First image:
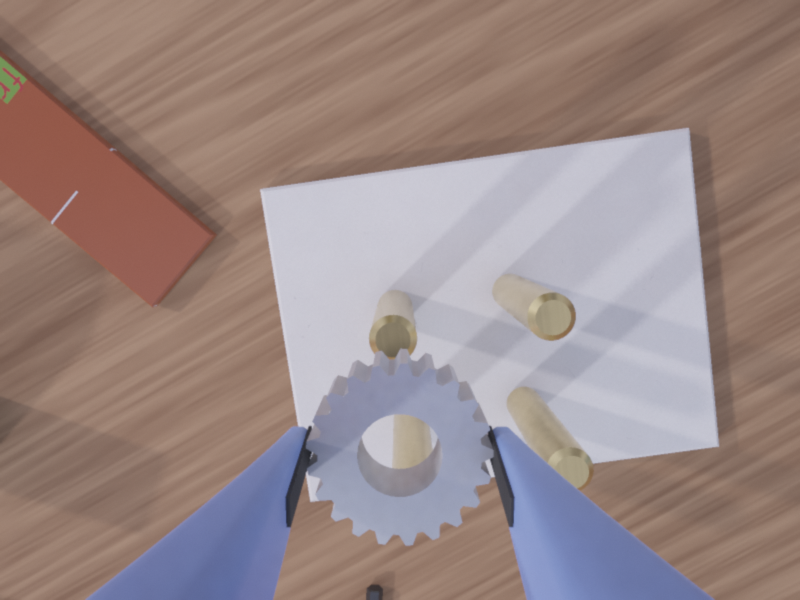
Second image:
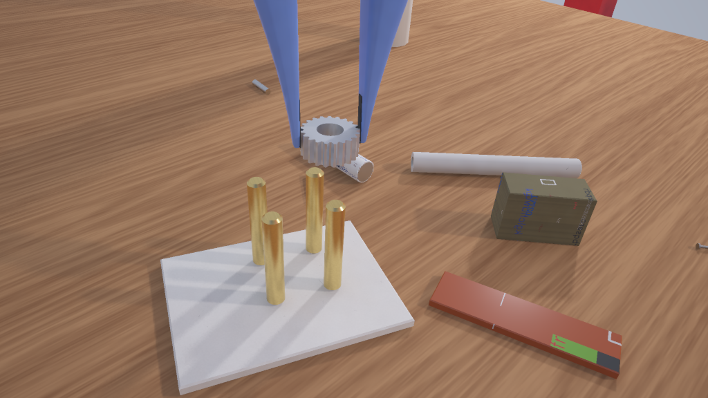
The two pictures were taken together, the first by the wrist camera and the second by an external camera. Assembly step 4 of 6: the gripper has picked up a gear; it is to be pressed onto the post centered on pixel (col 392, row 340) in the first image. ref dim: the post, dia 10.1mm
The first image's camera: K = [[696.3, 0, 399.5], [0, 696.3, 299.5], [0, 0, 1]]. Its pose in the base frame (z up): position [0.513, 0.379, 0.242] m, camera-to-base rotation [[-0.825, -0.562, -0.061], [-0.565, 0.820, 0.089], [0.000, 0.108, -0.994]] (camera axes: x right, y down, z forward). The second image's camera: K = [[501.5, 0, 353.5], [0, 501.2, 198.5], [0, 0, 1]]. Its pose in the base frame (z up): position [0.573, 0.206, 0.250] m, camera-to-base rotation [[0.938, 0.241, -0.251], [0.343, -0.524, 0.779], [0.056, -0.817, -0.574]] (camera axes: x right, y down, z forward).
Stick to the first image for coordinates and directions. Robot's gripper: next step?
Shift the gear 1.4 mm left and 12.3 mm up in the image. Then push it straight on.
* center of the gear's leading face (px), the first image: (399, 431)
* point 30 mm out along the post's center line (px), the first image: (391, 370)
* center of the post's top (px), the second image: (335, 203)
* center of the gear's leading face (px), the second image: (329, 152)
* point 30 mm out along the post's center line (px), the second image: (338, 152)
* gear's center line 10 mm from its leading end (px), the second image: (329, 134)
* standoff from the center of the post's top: 23.2 mm
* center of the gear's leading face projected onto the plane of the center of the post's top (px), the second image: (328, 190)
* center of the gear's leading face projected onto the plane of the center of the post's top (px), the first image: (399, 398)

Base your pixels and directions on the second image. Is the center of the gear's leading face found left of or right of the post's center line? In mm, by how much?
left, 4.2 mm

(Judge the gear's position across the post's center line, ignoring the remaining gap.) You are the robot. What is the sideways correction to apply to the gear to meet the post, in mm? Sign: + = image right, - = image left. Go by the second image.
+4.2 mm
